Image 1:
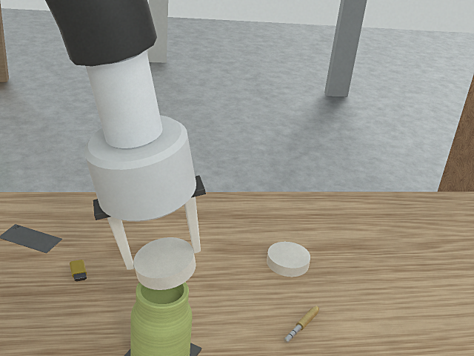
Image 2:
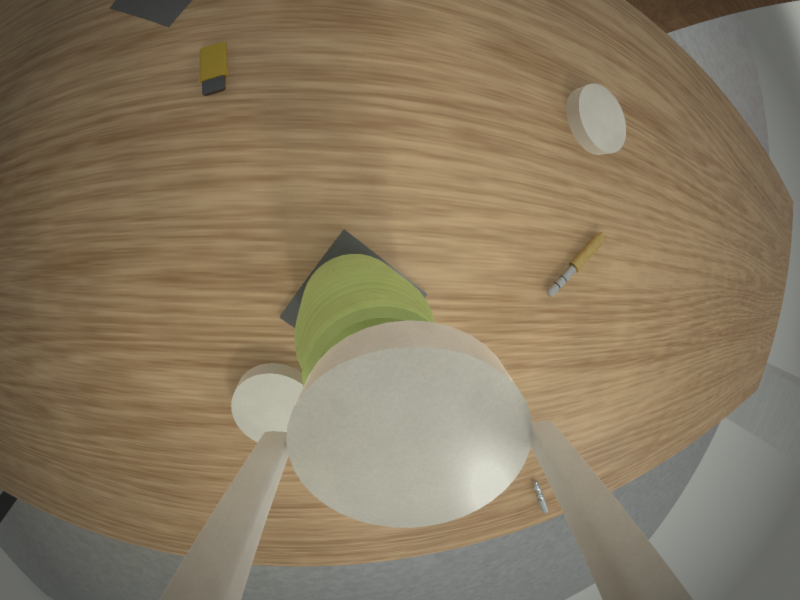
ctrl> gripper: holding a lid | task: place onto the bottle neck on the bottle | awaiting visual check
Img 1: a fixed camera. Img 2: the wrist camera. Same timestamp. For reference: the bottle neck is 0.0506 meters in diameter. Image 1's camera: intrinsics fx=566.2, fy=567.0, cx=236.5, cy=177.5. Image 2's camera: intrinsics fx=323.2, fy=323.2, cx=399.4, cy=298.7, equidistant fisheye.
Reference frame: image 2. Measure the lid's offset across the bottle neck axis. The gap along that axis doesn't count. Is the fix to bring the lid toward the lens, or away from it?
Toward the lens, 0.9 mm.
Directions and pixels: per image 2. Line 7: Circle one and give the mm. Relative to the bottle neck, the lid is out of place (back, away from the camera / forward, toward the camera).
Back, away from the camera, 0.9 mm
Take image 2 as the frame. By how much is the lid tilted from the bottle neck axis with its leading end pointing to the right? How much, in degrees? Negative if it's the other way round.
12
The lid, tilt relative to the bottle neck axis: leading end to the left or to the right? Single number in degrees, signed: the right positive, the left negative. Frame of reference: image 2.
12
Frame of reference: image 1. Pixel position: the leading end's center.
(166, 268)
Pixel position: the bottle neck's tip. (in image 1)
(162, 289)
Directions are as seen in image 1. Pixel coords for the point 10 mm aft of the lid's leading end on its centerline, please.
(164, 260)
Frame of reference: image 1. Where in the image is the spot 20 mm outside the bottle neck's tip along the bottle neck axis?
(163, 272)
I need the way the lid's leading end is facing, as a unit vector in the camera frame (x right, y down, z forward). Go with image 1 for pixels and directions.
[0.11, 0.83, 0.55]
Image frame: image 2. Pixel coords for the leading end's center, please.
(408, 421)
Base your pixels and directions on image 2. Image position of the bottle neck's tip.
(380, 378)
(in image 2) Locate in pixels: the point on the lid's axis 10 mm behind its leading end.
(410, 446)
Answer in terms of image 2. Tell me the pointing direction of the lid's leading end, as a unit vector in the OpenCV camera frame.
[-0.02, -0.27, 0.96]
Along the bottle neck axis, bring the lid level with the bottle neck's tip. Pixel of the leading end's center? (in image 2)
(389, 377)
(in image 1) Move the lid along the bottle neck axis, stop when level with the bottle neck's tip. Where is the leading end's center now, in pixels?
(165, 289)
